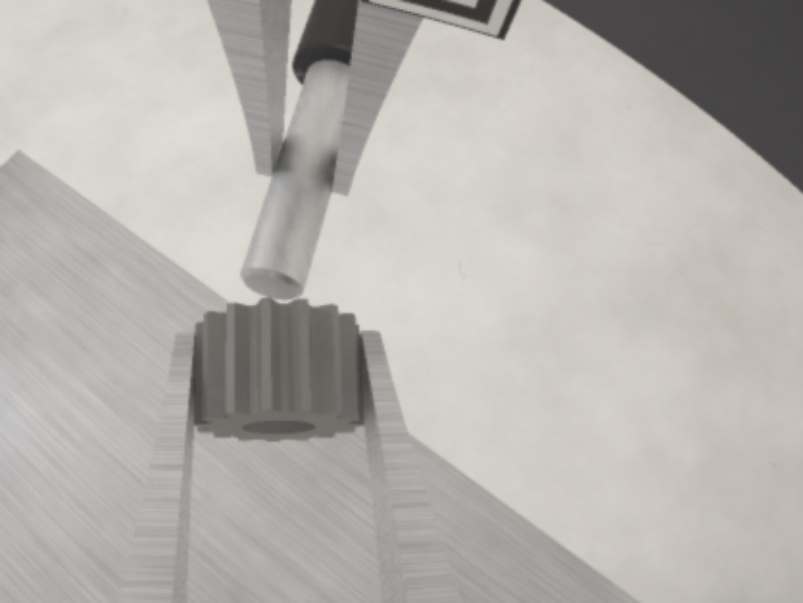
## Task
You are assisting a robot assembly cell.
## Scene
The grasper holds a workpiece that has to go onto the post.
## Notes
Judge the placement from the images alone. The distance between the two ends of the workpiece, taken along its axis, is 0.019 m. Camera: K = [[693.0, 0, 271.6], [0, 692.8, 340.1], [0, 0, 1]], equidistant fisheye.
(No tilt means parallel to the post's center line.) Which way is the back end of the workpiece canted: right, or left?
It's canted right.
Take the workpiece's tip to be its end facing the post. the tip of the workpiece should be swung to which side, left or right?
right
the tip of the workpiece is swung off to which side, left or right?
left
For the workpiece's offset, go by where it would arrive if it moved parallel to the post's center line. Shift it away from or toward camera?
Away
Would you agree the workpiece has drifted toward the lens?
Yes
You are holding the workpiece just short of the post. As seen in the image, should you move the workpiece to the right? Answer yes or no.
No
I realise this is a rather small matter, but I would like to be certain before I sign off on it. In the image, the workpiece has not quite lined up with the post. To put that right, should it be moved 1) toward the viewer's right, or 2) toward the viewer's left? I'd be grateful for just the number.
2
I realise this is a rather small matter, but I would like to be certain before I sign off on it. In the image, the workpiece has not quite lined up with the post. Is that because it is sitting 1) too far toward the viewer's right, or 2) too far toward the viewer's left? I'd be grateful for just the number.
1
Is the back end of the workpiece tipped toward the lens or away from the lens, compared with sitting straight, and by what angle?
Toward the lens, 1.8°
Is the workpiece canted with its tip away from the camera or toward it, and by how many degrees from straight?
Tip away from the camera, 1.8°
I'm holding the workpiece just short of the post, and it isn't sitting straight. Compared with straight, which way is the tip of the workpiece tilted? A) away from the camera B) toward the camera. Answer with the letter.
A
